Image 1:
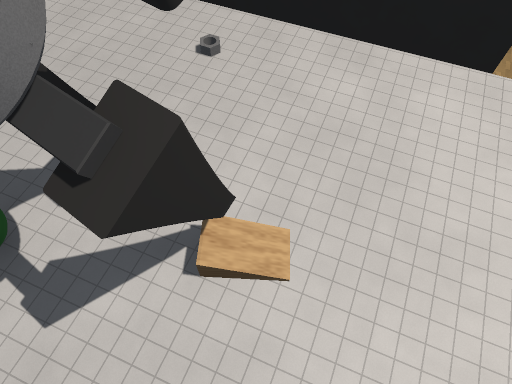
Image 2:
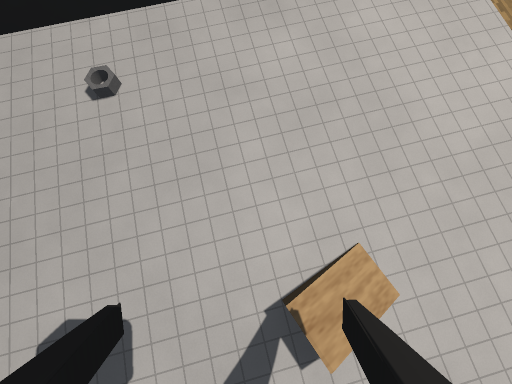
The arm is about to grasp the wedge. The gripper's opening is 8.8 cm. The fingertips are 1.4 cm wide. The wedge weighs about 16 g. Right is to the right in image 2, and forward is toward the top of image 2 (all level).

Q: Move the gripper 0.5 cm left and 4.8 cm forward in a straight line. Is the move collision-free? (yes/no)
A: yes
